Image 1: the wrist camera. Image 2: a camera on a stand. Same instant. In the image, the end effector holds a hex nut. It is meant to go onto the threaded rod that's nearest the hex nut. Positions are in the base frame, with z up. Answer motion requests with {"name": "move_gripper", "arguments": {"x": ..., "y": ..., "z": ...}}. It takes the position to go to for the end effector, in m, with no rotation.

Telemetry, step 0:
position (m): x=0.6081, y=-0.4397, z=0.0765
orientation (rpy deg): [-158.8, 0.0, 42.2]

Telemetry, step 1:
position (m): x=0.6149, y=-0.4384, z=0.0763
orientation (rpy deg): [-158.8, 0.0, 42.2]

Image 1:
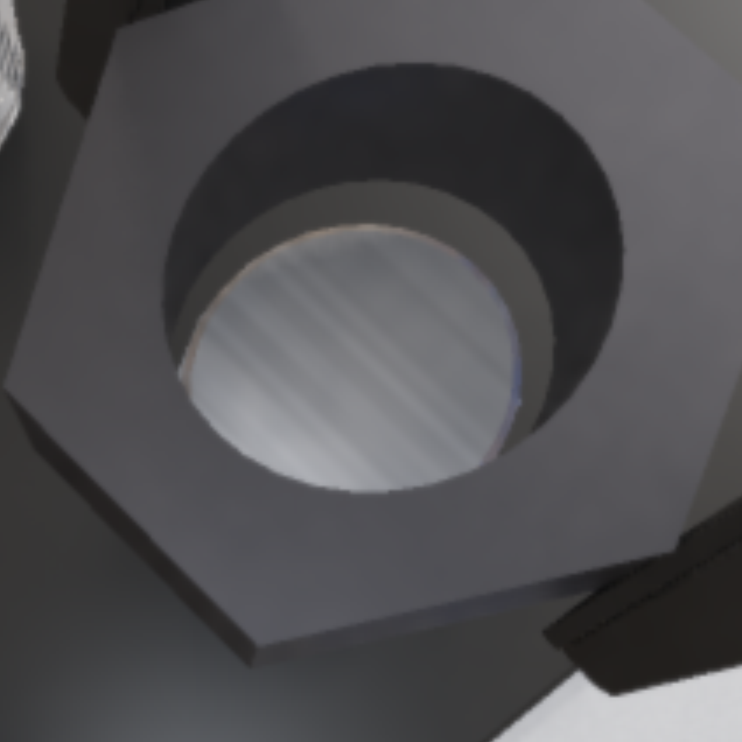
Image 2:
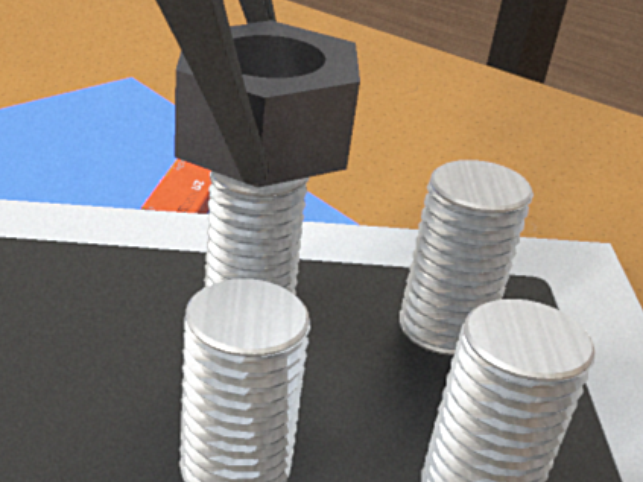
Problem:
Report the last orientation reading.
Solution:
[-158.8, 0.0, 42.2]
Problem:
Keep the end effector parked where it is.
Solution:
{"name": "move_gripper", "arguments": {"x": 0.6149, "y": -0.4384, "z": 0.0763}}
